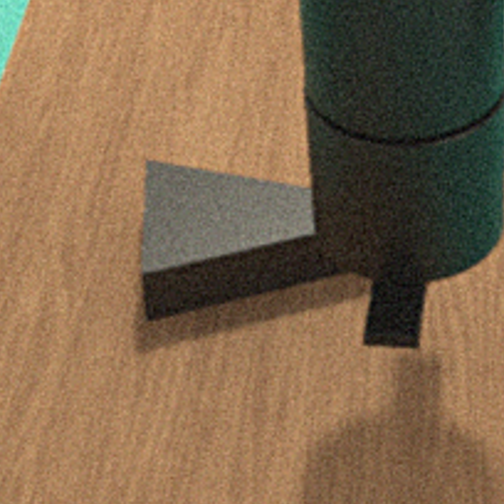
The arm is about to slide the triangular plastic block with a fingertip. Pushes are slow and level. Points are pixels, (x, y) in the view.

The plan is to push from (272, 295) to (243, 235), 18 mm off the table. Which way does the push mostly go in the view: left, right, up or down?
up

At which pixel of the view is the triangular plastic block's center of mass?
(238, 236)

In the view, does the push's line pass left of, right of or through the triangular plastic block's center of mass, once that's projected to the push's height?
Through it

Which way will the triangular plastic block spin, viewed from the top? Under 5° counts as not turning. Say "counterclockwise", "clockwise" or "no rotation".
no rotation
